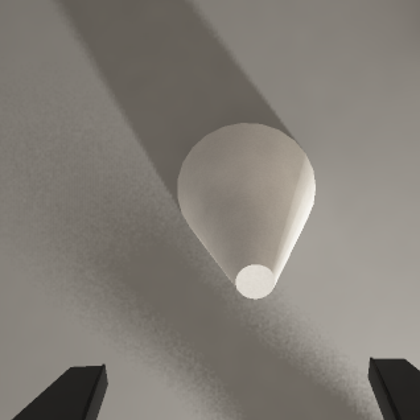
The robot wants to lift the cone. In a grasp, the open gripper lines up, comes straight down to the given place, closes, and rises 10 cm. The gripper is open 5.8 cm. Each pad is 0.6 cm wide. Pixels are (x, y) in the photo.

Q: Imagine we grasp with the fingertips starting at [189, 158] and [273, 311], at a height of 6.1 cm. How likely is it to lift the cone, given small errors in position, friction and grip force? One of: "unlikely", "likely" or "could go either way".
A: could go either way
